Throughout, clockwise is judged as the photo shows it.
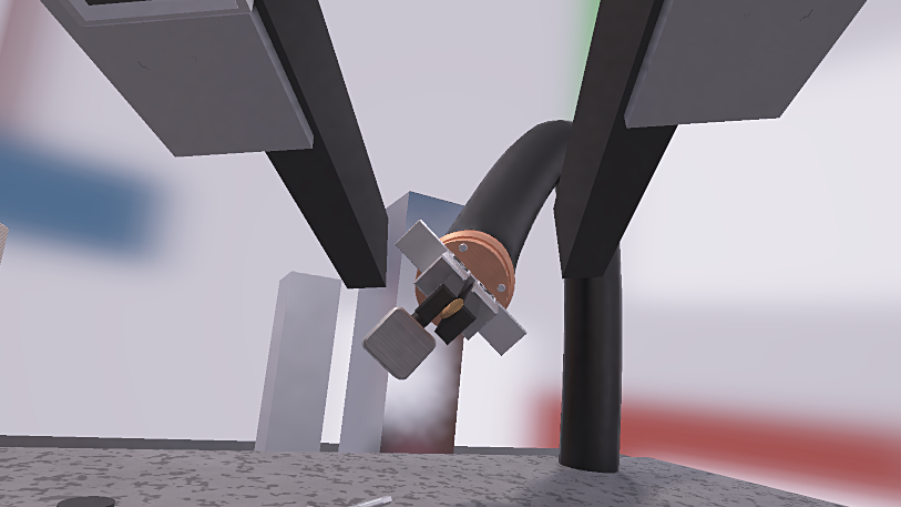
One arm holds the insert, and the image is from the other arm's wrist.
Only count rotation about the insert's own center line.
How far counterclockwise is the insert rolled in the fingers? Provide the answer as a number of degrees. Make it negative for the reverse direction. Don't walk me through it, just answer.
-2
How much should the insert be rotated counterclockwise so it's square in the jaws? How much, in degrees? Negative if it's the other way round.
2
